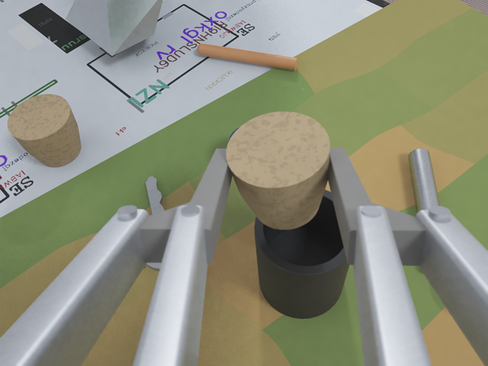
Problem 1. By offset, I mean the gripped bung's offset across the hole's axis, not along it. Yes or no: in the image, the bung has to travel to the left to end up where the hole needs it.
No

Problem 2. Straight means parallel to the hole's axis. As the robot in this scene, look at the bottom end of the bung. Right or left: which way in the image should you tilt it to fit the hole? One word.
left

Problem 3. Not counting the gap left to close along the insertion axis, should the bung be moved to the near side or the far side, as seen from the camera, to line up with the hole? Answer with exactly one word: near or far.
near

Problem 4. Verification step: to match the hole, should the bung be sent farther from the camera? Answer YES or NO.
NO

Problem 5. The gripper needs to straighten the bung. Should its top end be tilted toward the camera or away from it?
toward

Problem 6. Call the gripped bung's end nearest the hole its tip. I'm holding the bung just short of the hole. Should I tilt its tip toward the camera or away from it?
Away from the camera.

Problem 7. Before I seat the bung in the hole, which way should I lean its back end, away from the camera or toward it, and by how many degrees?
Toward the camera, by 4 degrees.
